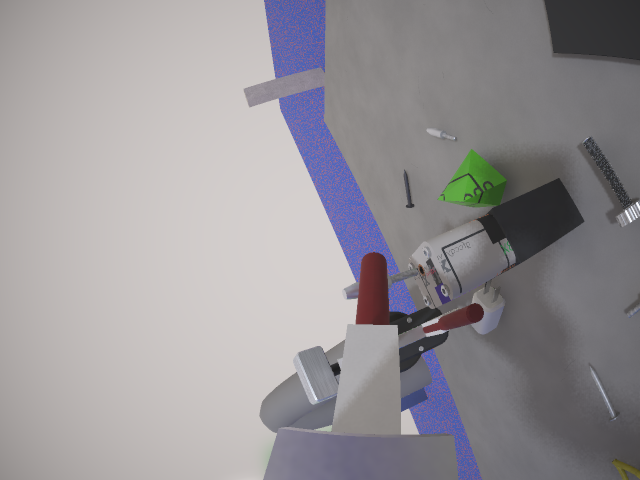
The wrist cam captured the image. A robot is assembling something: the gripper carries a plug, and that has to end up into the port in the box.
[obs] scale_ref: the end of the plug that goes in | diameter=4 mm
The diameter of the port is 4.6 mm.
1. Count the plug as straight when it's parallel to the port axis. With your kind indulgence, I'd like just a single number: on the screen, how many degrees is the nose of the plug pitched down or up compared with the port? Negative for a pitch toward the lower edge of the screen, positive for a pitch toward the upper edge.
-4°

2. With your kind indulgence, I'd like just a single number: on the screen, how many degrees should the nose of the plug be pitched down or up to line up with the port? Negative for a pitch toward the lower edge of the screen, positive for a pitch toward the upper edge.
+4°

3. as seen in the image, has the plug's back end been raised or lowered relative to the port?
it's been raised.

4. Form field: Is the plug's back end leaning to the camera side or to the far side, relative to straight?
The back end leans 11° to the camera side.

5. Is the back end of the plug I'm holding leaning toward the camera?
Yes.

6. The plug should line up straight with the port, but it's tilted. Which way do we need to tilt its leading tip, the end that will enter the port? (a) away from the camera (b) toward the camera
b
